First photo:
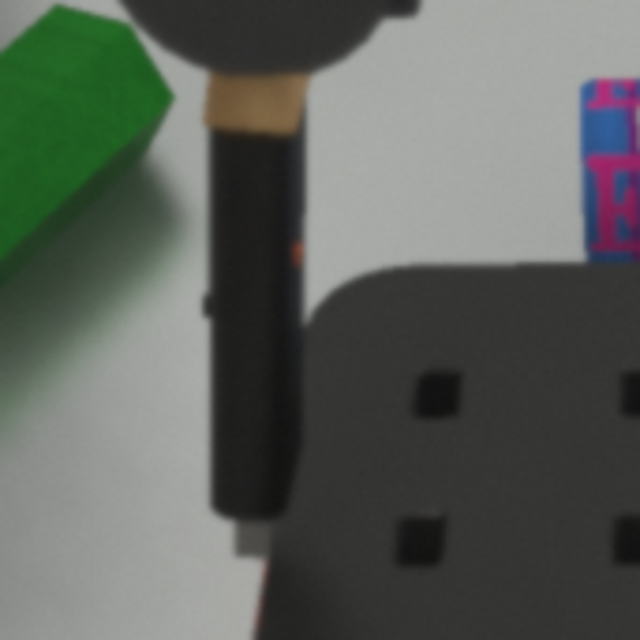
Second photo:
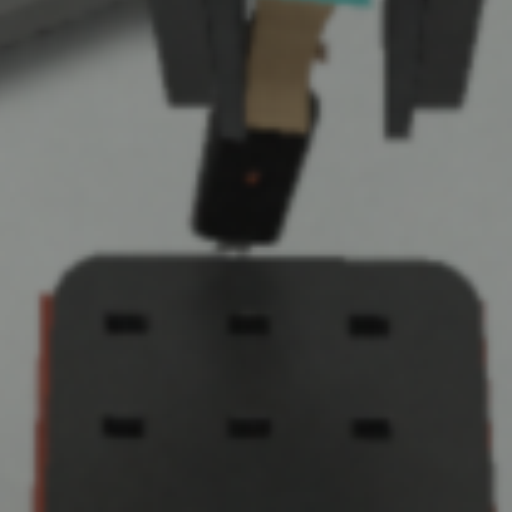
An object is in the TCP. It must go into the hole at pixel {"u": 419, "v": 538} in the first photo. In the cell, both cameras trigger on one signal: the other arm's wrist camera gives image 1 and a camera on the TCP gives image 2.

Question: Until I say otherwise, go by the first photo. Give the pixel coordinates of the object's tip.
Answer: (256, 539)
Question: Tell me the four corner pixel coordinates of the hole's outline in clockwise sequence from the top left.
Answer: (400, 513), (445, 512), (439, 564), (393, 564)
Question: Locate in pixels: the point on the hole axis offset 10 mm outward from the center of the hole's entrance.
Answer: (406, 404)
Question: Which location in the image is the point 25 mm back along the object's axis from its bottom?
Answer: (258, 160)
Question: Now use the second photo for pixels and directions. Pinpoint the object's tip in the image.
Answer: (231, 243)
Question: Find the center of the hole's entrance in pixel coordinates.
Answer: (248, 323)
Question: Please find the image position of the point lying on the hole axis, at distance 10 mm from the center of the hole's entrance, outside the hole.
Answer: (249, 278)
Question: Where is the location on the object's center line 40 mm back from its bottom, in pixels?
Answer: (284, 30)
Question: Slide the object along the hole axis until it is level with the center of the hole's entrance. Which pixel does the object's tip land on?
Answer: (231, 251)
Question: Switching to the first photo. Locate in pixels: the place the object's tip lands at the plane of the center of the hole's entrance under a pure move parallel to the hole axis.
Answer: (259, 560)
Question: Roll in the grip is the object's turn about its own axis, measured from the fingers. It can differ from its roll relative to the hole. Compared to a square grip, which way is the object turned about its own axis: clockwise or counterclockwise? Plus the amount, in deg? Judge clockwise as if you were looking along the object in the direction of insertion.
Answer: clockwise, 1 degree
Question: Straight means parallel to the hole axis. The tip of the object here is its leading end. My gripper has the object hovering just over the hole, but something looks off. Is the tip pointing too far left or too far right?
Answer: Too far left.
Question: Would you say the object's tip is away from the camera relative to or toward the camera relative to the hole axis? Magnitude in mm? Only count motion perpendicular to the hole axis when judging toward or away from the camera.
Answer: toward, 0.3 mm
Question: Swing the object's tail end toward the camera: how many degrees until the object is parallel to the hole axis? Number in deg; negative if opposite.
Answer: 5
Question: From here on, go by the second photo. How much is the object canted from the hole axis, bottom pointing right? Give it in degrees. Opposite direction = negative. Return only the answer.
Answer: -6
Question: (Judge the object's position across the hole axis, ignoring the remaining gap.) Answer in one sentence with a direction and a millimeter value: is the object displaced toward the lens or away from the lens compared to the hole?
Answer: It is displaced 9.3 mm away from the lens.
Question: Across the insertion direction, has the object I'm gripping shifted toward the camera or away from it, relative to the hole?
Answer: It has shifted away from the camera.
